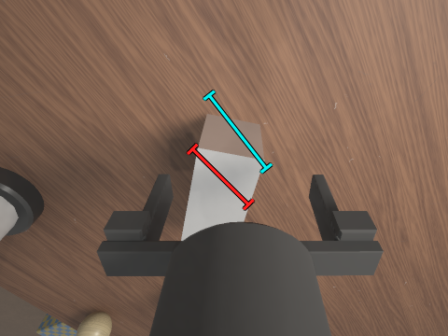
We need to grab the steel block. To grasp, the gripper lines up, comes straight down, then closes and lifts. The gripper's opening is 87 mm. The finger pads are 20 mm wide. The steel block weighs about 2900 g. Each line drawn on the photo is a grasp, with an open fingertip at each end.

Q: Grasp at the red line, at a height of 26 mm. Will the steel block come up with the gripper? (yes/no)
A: no
